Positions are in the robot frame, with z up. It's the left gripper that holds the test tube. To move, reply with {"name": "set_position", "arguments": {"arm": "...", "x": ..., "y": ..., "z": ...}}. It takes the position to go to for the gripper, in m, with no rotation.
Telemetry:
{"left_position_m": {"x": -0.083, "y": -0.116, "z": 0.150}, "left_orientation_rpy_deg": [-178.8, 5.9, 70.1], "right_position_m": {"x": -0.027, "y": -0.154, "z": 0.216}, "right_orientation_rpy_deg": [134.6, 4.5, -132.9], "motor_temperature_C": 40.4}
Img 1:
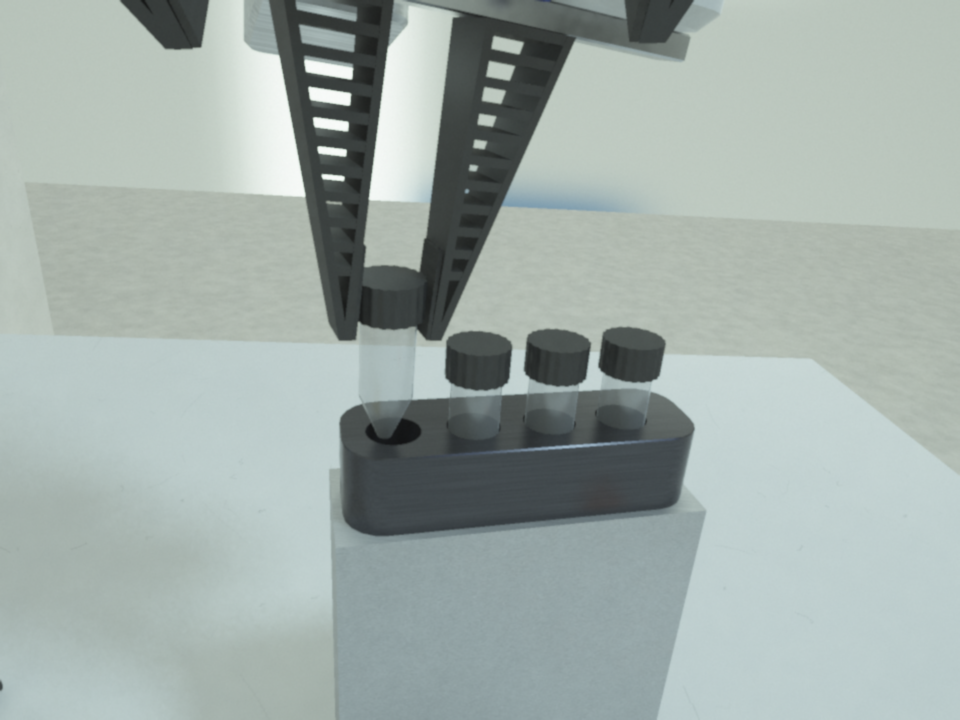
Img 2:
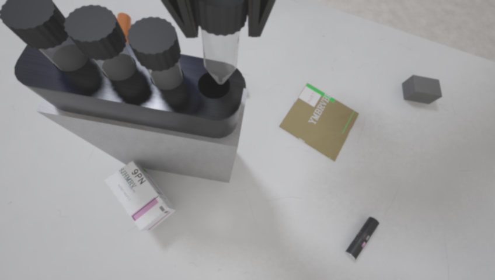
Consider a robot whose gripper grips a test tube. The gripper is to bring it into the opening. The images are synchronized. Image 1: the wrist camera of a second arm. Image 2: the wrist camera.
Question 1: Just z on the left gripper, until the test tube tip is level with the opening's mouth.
{"name": "set_position", "arguments": {"arm": "left", "x": -0.083, "y": -0.116, "z": 0.150}}
